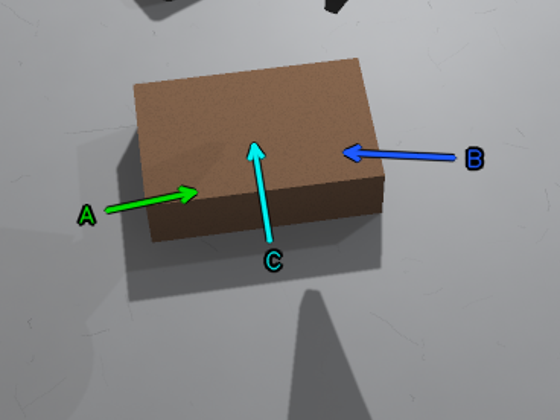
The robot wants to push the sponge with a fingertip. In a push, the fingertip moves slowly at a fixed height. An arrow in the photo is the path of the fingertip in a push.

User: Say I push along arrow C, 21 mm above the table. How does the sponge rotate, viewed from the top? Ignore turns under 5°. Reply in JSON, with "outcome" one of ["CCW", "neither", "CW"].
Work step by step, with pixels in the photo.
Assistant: The push goes from [269, 240] to [254, 145].
In the photo, it goes mostly up.
The center of mass is at [257, 148]. Projected to the push's height, it's at [256, 140].
The push's line passes through the center of mass.
Pushing up, through the center of mass, slides it with almost no turn.
Answer: {"outcome": "neither"}
